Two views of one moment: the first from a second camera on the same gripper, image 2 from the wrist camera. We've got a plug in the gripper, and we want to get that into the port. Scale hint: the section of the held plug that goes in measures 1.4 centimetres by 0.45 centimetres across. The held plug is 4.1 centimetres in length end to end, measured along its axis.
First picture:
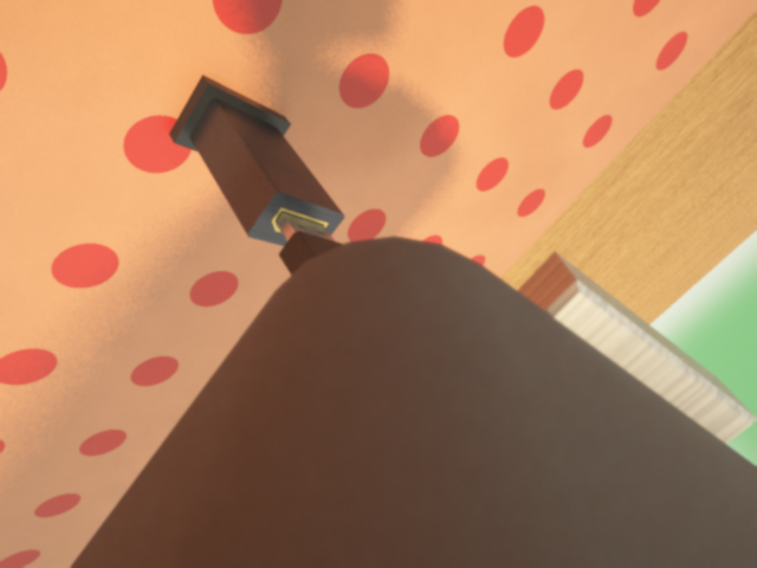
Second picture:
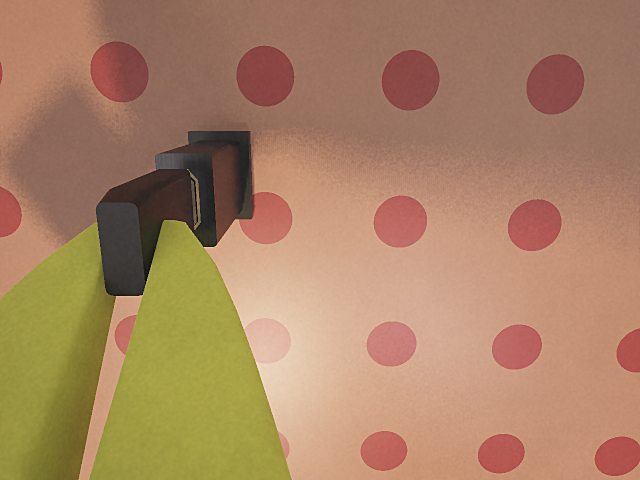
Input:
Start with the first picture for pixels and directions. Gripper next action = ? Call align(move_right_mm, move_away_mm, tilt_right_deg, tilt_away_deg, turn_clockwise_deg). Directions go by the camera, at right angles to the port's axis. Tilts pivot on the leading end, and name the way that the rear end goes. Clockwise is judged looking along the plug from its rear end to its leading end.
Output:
align(0.1, 0.1, 0, 0, 0)
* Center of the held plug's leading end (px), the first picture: [298, 225]
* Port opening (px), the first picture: [298, 225]
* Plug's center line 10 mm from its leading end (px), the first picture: [316, 252]
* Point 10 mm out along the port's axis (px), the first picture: [316, 252]
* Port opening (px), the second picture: [186, 201]
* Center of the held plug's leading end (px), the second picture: [186, 202]
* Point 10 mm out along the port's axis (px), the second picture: [175, 210]
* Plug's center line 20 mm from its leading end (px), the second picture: [161, 220]
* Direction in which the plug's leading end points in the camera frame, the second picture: [0.00, -0.27, 0.96]
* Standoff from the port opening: 0.2 mm
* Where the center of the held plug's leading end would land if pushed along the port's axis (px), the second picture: [186, 202]
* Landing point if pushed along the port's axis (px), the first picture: [298, 225]
